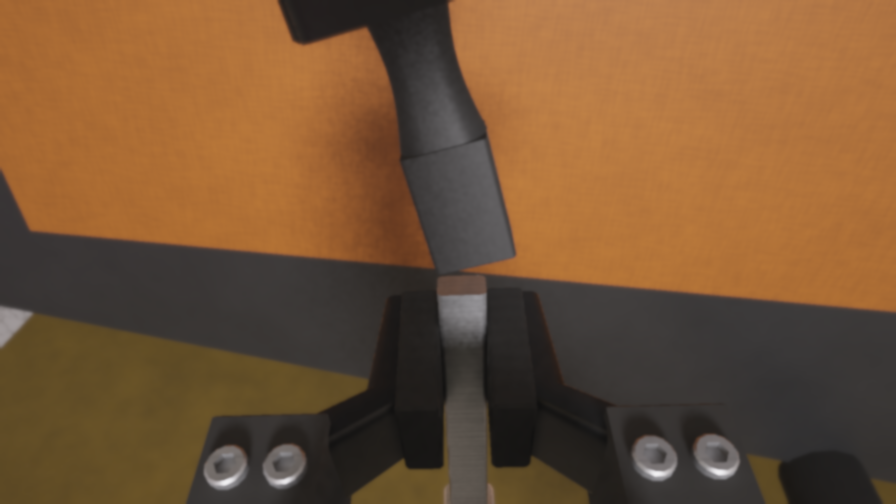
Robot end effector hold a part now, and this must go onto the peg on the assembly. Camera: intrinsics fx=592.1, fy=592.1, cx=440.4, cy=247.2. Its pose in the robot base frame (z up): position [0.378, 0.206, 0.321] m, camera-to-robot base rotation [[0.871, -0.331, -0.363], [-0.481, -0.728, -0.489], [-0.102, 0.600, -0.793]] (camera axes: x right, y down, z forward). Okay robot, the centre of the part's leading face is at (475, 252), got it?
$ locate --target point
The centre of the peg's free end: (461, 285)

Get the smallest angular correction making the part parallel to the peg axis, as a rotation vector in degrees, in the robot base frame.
[4, -3, -14]
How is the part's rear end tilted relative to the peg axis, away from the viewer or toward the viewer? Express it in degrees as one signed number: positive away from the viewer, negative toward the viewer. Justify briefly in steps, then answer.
If it were straight, the part would be seen about 56° from end-on
It's seen about 62° from end-on
Its rear end leans 62 - 56 = 6° away from the viewer, so its leading end points toward the viewer
So: 6
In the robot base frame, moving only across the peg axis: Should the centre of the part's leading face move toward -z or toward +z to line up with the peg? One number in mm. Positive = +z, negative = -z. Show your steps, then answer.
Move to the right ≈ -2.4 mm, along [0.89, -0.44, -0.08]
Move away from the viewer ≈ 3.4 mm, along [-0.10, -0.02, -0.99]
z: -2.4 × -0.08 + 3.4 × -0.99 = -3.2 mm
So: -3.2
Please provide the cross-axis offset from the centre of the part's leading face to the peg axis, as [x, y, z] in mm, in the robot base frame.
[-2.5, 1.0, -3.2]
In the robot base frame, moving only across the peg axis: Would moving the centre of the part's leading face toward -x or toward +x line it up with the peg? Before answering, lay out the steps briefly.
Move to the right ≈ -2.4 mm, along [0.89, -0.44, -0.08]
Move away from the viewer ≈ 3.4 mm, along [-0.10, -0.02, -0.99]
x: -2.4 × 0.89 + 3.4 × -0.1 = -2.5 mm
So: -x
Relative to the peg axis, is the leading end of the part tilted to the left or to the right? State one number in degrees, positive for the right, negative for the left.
13
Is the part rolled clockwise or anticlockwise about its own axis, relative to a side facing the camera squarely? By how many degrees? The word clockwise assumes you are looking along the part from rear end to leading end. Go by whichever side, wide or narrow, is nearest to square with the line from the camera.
6 degrees clockwise
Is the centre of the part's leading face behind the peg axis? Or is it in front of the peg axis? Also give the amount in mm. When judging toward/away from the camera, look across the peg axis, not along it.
3.4 mm in front
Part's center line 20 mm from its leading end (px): (440, 129)
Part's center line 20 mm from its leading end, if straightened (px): (473, 128)
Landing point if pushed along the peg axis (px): (476, 297)
